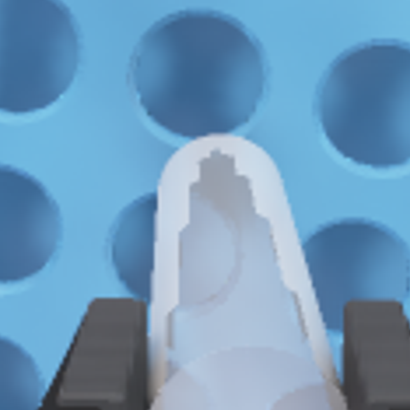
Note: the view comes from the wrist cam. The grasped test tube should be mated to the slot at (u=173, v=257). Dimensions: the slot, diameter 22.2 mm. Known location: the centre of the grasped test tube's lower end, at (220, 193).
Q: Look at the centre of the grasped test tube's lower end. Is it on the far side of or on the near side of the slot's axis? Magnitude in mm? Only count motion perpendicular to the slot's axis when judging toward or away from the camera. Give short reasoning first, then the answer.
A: Tip at (220, 193), slot at (173, 257)
Gap along the axis ≈ 2.6 mm
Pushed straight in, it lands at (220, 189)
Its miss has a component of 73.1 px to the near side
Scale that way ≈ 5.4 px/mm
Offset = 73.1 / 5.4 = 13.5 mm
Answer: Near side, 13.5 mm
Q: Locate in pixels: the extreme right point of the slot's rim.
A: (234, 265)
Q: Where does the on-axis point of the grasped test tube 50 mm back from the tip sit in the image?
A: (232, 299)
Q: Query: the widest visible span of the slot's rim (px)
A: 124 px
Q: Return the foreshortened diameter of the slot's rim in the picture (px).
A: 116 px
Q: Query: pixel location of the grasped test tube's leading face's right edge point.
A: (275, 200)
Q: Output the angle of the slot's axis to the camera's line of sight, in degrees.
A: 19 deg
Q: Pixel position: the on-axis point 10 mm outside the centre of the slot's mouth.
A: (169, 275)
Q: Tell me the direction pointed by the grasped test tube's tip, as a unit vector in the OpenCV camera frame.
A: [-0.05, -0.33, 0.94]
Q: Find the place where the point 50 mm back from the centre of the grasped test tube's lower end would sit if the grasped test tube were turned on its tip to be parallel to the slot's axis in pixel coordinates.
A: (212, 295)
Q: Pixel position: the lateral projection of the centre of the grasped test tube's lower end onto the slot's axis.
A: (172, 261)
